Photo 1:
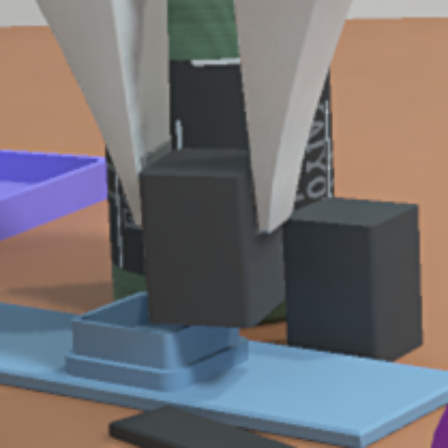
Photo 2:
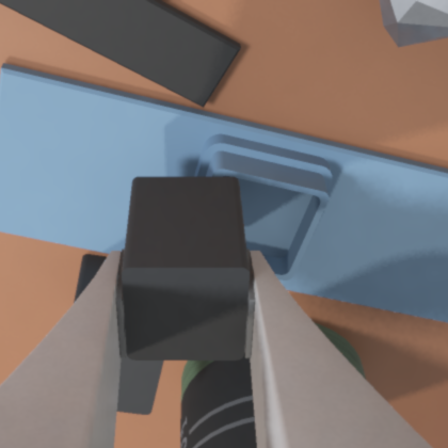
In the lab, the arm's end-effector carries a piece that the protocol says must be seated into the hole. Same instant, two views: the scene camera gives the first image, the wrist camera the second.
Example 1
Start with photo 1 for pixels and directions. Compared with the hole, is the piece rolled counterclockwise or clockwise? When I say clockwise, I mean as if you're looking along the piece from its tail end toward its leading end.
Counterclockwise
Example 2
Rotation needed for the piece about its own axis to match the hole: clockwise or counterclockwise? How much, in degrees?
Clockwise, 15°
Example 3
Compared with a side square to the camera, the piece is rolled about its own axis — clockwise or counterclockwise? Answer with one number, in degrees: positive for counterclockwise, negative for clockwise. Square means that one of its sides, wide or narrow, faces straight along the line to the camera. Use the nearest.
-22
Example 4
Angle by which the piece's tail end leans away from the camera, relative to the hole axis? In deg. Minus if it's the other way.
-2
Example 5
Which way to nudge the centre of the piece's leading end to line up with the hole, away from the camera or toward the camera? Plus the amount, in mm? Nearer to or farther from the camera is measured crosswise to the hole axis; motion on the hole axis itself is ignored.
Away, 9.9 mm
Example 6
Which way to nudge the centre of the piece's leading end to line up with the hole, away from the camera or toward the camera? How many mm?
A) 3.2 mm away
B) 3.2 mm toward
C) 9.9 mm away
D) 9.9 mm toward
C
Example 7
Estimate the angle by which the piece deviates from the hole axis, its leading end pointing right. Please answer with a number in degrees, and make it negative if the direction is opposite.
1
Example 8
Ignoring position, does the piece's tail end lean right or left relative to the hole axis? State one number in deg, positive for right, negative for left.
-1
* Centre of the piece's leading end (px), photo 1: (217, 309)
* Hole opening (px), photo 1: (154, 312)
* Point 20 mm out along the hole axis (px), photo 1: (150, 226)
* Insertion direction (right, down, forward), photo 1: [0.06, 0.99, 0.16]
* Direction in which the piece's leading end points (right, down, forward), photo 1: [0.08, 0.98, 0.19]
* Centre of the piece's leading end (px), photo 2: (185, 221)
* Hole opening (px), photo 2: (255, 227)
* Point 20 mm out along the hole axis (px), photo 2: (261, 282)
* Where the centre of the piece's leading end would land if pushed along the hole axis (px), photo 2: (185, 214)
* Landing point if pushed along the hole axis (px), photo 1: (218, 321)
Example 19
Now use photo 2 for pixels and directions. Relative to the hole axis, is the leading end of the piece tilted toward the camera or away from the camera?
Away
